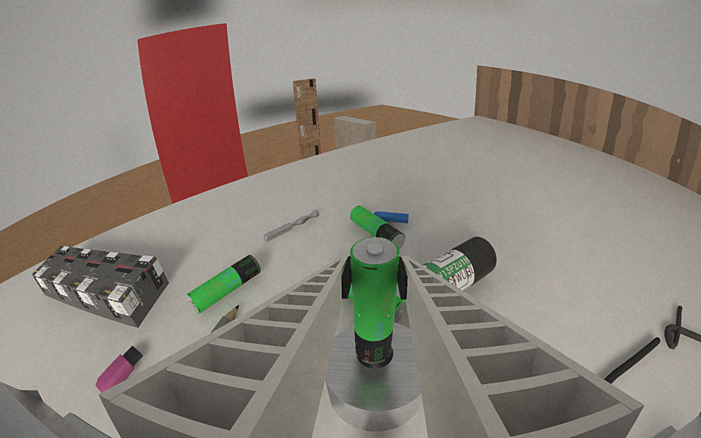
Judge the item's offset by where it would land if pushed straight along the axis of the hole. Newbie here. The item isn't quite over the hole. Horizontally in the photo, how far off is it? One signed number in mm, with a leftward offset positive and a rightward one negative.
+1 mm

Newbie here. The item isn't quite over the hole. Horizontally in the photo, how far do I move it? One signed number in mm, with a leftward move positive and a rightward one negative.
-1 mm

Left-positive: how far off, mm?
1 mm

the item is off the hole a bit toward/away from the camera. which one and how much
away, 1 mm

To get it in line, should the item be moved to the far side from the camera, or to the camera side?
To the camera side, 1 mm.
